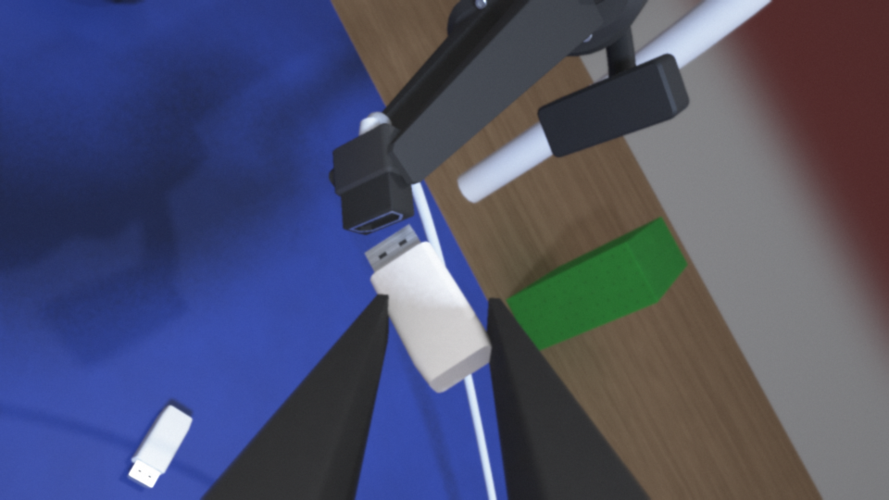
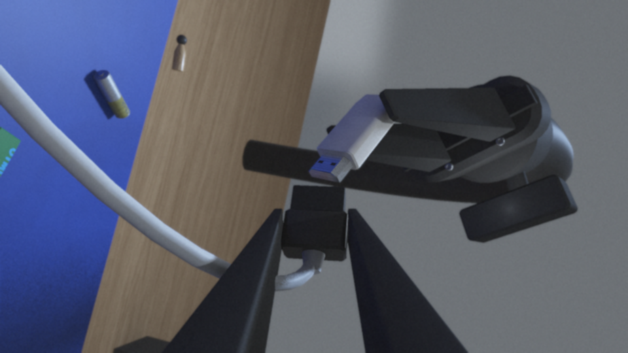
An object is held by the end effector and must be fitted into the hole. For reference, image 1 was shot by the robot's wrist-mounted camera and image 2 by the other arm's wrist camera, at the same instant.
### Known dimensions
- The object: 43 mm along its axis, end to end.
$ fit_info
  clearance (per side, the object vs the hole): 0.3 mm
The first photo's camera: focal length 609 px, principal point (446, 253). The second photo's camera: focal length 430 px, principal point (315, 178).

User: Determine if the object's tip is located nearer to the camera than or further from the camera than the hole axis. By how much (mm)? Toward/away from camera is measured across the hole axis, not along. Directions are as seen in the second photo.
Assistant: nearer, 3.1 mm

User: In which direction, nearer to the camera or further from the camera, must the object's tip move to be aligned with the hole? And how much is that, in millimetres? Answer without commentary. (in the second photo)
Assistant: further, 3.1 mm

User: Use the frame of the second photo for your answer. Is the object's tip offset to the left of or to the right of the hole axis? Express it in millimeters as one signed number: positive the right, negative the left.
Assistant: 0.4

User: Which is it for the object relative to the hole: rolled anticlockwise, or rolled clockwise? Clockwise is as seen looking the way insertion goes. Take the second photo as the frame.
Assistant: clockwise
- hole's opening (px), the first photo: (378, 222)
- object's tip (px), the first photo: (389, 242)
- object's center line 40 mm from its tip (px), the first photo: (457, 360)
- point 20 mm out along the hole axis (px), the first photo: (384, 295)
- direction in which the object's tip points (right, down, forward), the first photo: [-0.44, -0.68, 0.58]
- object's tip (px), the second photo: (322, 175)
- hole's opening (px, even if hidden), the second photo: (320, 191)
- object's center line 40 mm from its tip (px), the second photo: (379, 107)
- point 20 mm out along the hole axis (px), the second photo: (324, 146)
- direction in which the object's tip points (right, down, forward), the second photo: [-0.57, 0.69, -0.44]
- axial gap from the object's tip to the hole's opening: 5.1 mm
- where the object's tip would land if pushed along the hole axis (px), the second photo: (321, 187)
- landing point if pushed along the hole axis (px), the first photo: (388, 224)
